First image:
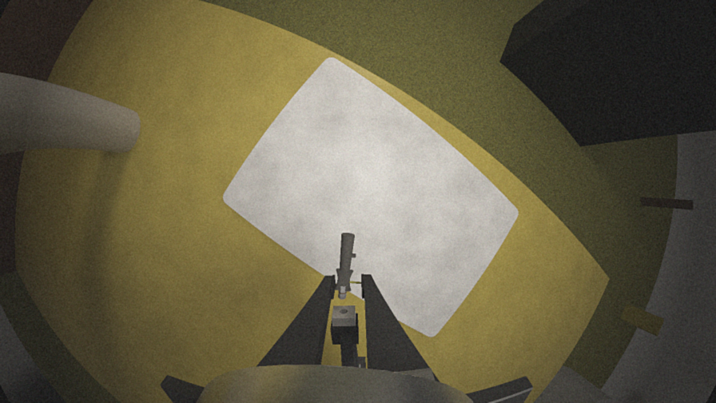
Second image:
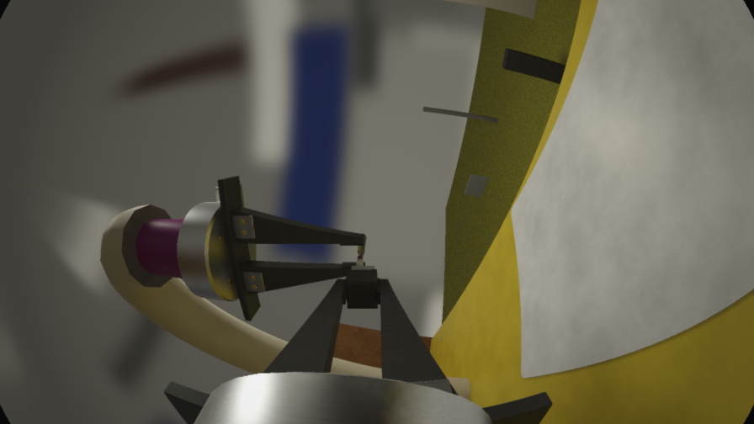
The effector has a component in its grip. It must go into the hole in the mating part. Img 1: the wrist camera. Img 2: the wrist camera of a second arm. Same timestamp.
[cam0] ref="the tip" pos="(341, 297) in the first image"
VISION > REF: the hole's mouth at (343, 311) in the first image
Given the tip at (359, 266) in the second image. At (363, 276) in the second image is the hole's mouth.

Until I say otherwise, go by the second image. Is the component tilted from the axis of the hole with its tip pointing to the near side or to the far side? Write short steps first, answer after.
Tip at (359, 266)
20 mm back along its center line: (361, 251)
If it were straight, that would be at (361, 255)
The difference has a component of 3.7 px to the near side
At about 1.24 px/mm, that's 3.7 / 1.24 = 3.0 mm
Its tail end leans asin(3.0 / 20) = 9° that way, so its tip points to the far side
Answer: Far side
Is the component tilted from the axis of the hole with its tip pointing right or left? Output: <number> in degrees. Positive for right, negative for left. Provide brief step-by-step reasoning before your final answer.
Tip at (359, 266)
20 mm back along its center line: (361, 251)
If it were straight, that would be at (361, 255)
The difference has a component of 0.5 px left
At about 1.35 px/mm, that's 0.5 / 1.35 = 0.4 mm
Its tail end leans asin(0.4 / 20) = 1° that way, so its tip points right
Answer: 1
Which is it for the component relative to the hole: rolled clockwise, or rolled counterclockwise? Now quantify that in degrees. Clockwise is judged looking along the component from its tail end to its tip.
Unclear from this view: probably between 7 degrees clockwise and 24 degrees counterclockwise. I'd look again from closer, or from another side.
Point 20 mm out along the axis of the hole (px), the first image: (341, 286)
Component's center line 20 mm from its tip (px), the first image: (344, 269)
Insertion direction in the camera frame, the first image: [0.04, 0.98, 0.20]
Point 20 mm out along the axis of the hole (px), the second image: (364, 262)
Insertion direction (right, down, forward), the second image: [0.00, 0.24, -0.97]
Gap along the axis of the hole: 13.5 mm
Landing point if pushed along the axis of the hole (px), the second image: (358, 276)
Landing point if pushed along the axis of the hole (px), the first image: (343, 314)
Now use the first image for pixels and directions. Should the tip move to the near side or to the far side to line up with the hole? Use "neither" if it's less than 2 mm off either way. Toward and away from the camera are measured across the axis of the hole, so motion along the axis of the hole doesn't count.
Far side
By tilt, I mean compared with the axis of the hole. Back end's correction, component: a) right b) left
b
